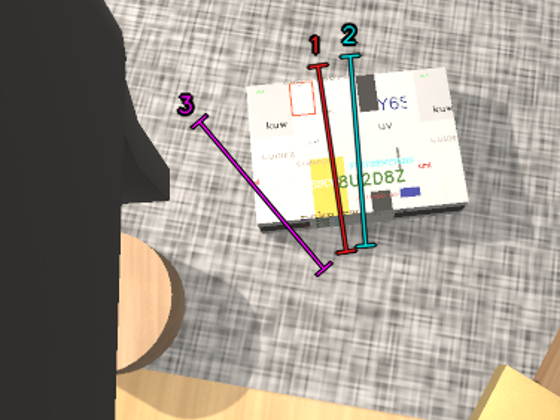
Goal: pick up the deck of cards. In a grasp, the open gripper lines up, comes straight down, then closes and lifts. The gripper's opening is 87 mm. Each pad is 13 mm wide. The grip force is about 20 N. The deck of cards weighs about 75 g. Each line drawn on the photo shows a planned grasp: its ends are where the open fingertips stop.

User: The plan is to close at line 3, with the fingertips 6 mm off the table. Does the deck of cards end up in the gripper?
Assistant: No.
